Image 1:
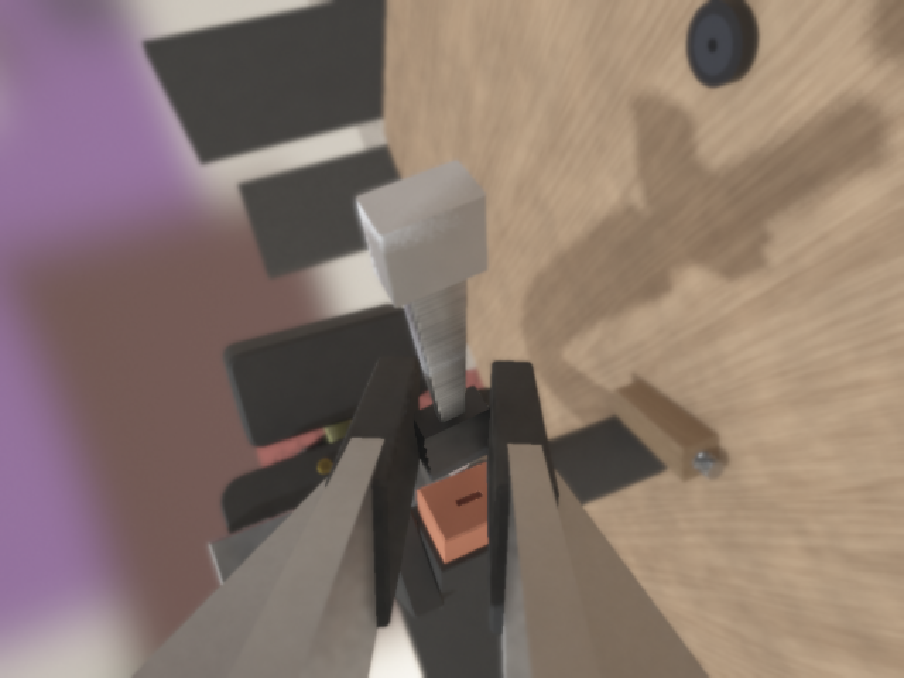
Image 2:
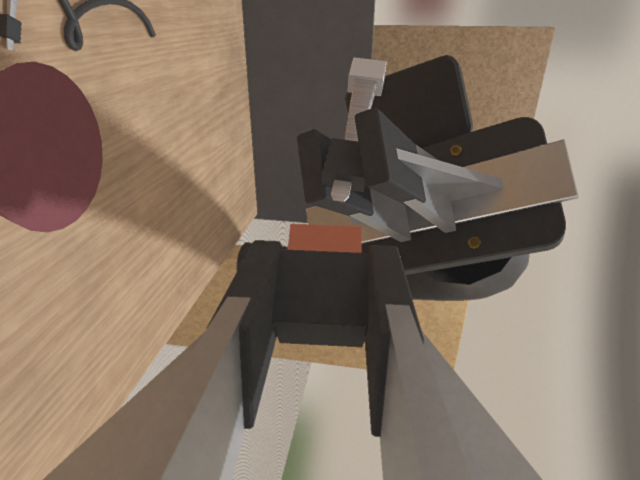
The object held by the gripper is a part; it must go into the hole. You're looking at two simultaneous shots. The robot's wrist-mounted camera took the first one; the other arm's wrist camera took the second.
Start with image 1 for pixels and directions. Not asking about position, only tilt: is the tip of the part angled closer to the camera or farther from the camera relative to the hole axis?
Farther
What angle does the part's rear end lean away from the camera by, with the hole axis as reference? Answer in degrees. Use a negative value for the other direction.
-10
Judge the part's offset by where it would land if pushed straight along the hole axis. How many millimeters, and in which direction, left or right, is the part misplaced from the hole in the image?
2.0 mm, left
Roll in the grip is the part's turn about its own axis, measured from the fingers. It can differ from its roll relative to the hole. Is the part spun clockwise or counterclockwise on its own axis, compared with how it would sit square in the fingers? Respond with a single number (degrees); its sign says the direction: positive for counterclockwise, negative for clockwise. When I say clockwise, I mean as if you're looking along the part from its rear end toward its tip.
29
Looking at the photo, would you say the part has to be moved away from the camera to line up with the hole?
Yes
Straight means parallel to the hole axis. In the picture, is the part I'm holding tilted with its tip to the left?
No
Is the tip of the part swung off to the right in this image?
Yes.
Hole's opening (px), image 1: (469, 498)
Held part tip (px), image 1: (458, 470)
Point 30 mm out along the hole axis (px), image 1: (472, 391)
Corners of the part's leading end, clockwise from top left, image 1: (450, 472), (465, 465), (466, 468), (451, 475)
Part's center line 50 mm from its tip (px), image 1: (431, 274)
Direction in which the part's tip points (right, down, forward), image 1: [0.07, 0.60, 0.80]
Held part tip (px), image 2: (338, 200)
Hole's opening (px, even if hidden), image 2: (326, 237)
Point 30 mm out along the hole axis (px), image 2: (331, 142)
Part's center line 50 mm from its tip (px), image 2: (364, 86)
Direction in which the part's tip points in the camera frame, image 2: [-0.19, 0.78, -0.59]
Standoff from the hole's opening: 11.4 mm
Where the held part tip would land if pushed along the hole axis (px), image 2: (336, 239)
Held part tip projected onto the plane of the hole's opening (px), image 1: (458, 506)
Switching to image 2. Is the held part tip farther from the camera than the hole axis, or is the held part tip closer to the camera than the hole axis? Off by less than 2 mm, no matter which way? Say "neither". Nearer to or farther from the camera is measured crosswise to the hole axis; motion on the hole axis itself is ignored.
neither
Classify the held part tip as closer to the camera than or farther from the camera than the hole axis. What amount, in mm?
Farther, 0.6 mm
